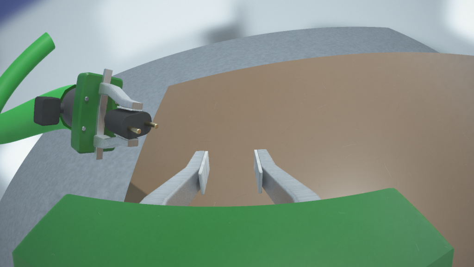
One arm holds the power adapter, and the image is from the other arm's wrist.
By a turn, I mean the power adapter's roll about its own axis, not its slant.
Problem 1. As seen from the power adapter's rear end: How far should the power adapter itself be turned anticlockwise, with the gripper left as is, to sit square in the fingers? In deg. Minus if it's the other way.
15
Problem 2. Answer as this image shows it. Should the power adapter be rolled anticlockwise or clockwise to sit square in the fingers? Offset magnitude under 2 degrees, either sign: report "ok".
clockwise
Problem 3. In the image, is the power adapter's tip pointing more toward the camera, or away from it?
toward
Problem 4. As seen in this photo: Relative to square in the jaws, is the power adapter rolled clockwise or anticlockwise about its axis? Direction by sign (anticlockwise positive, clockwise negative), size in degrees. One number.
15
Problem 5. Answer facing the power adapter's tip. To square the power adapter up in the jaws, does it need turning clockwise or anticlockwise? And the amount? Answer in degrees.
clockwise, 15 degrees
